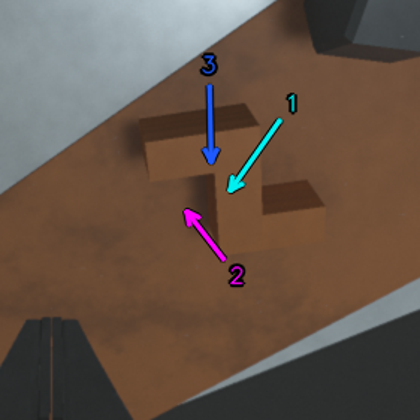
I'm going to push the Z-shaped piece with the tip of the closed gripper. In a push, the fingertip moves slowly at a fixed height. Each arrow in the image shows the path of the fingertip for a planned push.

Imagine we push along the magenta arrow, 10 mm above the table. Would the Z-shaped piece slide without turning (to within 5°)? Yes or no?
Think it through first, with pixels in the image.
The push goes from (223, 259) to (186, 211).
In the image, it goes mostly up.
The center of mass is at (232, 180).
The push's line passes left of the center of mass.
Pushing up, left of the center of mass, turns it clockwise.
Answer: No
